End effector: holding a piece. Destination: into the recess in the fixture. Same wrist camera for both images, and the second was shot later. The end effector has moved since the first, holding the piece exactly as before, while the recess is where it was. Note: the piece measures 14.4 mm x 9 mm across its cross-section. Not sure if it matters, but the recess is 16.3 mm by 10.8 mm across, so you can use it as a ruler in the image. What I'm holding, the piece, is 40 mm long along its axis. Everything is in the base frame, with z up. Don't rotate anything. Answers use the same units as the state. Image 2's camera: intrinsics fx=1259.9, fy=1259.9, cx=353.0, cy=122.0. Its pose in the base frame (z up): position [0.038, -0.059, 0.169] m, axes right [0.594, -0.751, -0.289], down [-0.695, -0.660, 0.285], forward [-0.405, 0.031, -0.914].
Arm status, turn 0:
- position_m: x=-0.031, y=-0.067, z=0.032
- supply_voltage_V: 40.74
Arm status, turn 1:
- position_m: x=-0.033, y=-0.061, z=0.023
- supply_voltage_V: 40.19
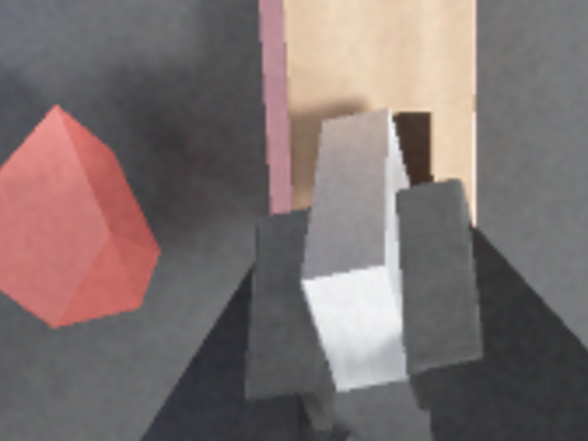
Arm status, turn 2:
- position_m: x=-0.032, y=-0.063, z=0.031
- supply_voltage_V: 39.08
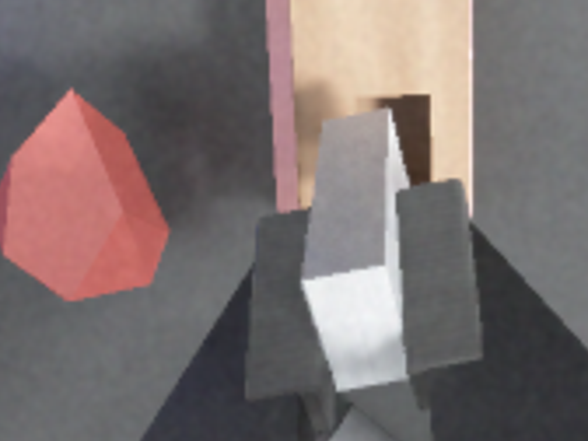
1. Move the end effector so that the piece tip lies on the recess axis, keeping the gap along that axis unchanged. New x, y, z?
x=-0.032, y=-0.067, z=0.030
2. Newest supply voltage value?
39.08 V
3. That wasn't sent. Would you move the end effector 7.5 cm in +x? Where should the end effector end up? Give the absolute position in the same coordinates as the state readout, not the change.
x=0.043, y=-0.063, z=0.031
